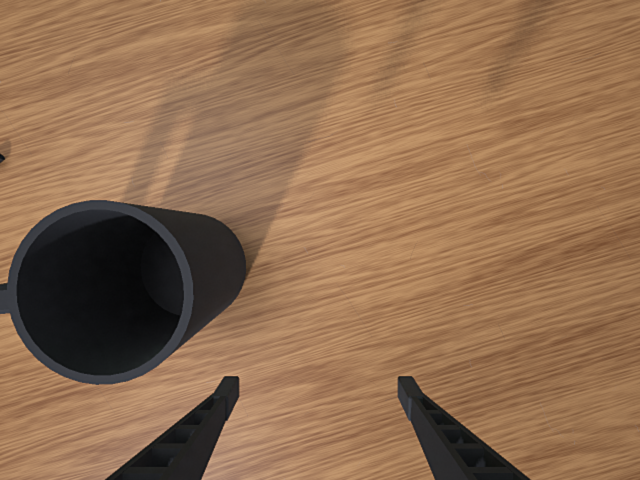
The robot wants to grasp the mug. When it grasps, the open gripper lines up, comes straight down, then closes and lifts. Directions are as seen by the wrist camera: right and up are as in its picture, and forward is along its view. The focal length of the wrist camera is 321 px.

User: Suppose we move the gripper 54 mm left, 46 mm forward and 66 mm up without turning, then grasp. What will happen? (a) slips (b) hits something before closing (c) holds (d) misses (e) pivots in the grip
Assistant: b

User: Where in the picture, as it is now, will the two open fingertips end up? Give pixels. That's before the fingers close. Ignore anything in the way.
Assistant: (156, 215) and (269, 216)
